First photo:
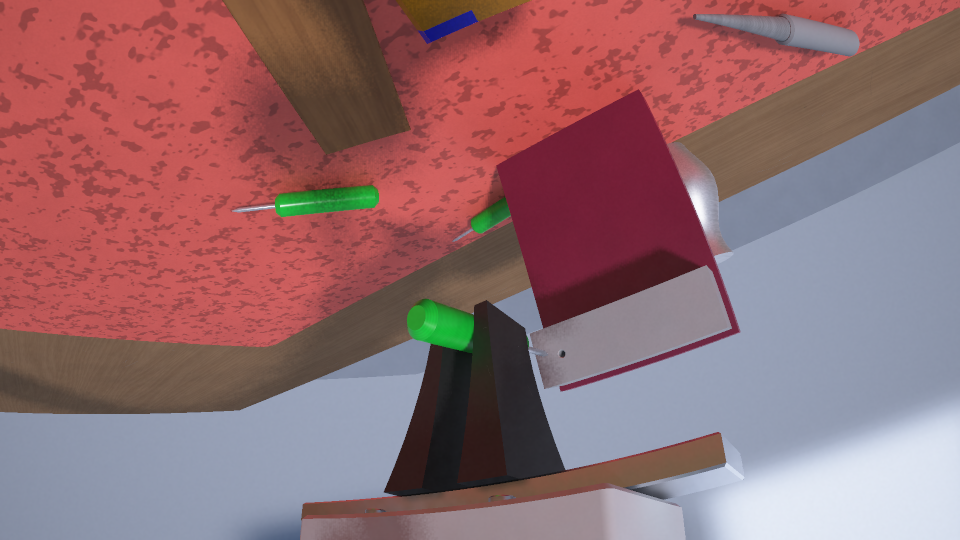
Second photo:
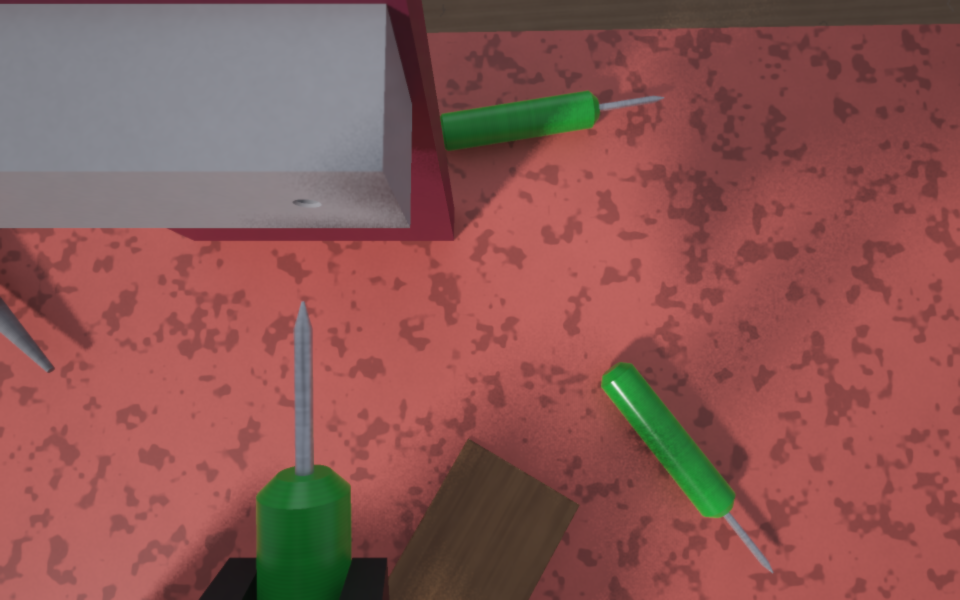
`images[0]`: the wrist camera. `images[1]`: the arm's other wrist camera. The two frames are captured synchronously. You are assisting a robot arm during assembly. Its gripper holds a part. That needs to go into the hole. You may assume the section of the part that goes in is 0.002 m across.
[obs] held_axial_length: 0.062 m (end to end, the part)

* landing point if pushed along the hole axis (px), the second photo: [306, 203]
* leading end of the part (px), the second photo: [303, 301]

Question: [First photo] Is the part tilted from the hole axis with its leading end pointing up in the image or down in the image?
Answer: down
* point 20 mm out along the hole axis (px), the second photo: [299, 387]
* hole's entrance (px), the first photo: [561, 353]

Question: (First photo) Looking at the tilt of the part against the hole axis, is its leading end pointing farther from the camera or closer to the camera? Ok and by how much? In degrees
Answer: closer, 2.2°
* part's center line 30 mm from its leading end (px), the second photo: [305, 576]
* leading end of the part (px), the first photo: [547, 354]
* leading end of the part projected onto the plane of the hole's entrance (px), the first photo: [561, 354]
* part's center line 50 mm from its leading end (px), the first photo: [450, 327]
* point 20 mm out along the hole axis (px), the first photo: [534, 354]
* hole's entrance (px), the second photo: [307, 203]

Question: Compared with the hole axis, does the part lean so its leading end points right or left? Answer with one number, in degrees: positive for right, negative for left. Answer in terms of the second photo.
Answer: -2.7

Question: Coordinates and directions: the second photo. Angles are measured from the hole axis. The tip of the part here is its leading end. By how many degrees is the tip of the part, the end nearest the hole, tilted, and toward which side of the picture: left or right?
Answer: 2.7° to the left
